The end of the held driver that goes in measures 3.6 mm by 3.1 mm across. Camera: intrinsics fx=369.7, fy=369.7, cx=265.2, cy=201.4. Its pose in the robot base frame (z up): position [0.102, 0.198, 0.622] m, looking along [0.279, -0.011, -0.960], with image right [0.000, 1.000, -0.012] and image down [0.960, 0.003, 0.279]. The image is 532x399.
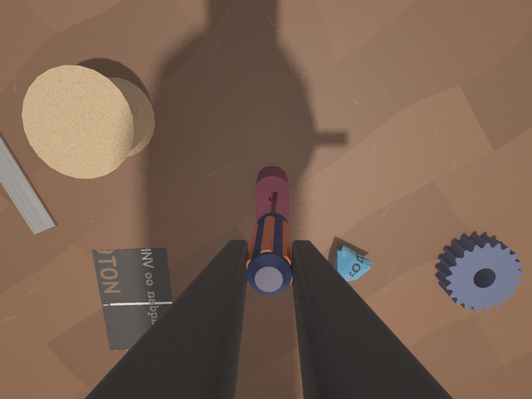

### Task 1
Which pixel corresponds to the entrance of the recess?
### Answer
(271, 198)
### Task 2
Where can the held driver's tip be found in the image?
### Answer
(275, 194)
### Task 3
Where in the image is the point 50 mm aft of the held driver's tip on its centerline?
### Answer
(273, 221)
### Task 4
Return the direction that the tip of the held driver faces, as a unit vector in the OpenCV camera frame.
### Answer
[0.04, -0.28, 0.96]
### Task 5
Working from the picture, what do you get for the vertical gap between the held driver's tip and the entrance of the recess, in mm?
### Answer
0 mm
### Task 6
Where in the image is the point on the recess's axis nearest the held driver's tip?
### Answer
(271, 198)
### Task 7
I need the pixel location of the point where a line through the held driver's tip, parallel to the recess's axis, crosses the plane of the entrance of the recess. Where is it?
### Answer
(275, 193)
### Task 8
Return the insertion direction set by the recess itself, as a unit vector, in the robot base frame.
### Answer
[0.00, 0.00, -1.00]
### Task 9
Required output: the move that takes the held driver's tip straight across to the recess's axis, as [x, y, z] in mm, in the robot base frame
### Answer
[2.7, -2.0, 0.0]
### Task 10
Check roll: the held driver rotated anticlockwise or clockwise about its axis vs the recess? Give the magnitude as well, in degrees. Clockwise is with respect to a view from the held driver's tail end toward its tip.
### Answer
Unclear from this view: somewhere between 17 degrees clockwise and 24 degrees anticlockwise. I'd look again from closer, or from another side.
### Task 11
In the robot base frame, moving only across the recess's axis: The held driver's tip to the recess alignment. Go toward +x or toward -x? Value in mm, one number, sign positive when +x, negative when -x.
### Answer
+3
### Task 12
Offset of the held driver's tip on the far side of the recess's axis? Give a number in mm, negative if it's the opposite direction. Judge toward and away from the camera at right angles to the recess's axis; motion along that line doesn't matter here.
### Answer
-3
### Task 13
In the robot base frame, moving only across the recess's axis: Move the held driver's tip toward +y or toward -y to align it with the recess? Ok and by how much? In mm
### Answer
-y, 2 mm
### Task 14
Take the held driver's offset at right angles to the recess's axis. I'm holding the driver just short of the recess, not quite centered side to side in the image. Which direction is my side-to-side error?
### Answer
Rightward.
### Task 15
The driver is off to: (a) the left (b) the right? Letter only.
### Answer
b
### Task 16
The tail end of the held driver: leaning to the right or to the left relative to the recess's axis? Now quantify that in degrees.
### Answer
left, 2 degrees
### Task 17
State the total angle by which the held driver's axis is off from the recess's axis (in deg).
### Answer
2 degrees
